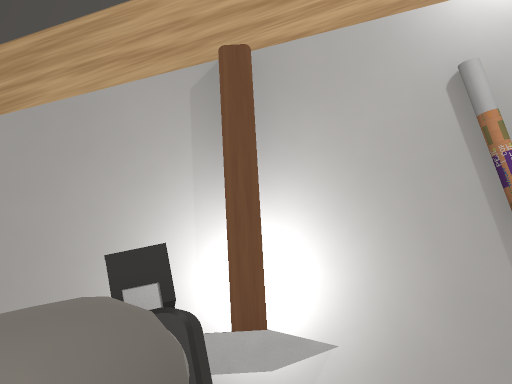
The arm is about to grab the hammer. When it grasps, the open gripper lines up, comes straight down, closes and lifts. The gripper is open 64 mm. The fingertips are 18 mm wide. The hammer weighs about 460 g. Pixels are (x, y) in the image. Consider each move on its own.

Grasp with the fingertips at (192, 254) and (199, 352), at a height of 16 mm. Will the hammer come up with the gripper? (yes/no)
no

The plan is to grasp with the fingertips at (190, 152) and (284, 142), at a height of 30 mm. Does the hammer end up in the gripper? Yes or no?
No
